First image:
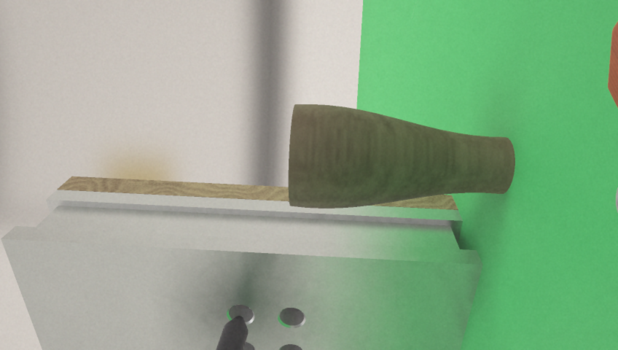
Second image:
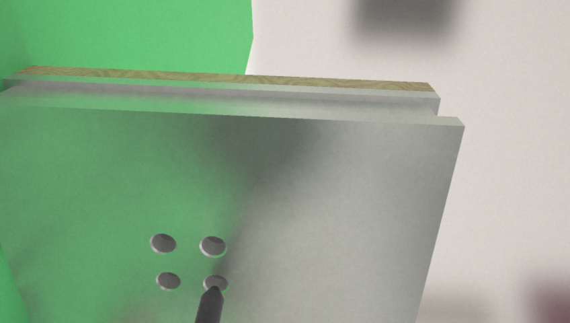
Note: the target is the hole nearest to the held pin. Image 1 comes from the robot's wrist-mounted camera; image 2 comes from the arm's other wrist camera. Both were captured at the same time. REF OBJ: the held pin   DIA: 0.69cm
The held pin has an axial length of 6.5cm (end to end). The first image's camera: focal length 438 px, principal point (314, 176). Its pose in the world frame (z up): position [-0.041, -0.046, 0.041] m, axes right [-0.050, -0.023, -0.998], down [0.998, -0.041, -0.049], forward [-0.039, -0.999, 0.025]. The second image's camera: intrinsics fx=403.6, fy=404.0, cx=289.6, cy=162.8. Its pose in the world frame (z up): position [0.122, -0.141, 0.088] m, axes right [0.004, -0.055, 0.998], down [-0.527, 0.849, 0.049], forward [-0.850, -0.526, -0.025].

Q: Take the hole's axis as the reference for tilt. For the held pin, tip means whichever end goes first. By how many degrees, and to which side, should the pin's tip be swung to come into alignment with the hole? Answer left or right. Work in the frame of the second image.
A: 2.3 degrees, right
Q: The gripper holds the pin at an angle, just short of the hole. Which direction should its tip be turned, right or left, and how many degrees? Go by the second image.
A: Right, 2.3 degrees
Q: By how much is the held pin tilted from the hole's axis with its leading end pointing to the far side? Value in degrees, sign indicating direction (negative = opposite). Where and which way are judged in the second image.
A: -0.6
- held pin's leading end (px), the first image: (239, 319)
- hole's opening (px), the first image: (240, 315)
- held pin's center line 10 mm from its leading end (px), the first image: (230, 347)
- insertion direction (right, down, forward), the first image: [0.05, -0.47, 0.88]
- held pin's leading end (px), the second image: (214, 288)
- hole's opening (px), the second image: (216, 284)
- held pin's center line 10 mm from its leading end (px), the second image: (208, 315)
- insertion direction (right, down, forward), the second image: [0.05, -0.47, 0.88]
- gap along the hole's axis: 1.7 mm
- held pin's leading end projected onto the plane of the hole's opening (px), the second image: (216, 284)
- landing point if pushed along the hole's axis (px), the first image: (240, 314)
